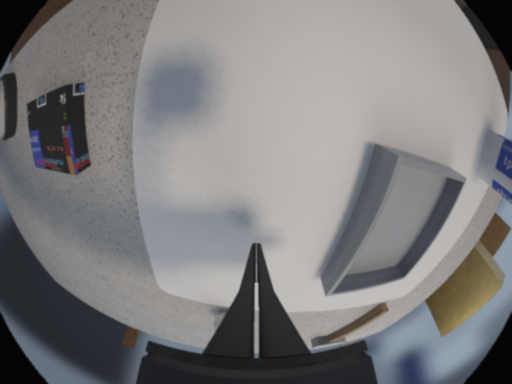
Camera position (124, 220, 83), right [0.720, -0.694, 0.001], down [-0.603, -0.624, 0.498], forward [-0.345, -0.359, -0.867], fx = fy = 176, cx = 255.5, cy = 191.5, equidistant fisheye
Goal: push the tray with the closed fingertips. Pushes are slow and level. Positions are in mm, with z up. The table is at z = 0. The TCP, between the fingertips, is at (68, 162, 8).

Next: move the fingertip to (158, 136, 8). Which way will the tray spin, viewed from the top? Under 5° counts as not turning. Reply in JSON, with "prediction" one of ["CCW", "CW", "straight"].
{"prediction": "CW"}
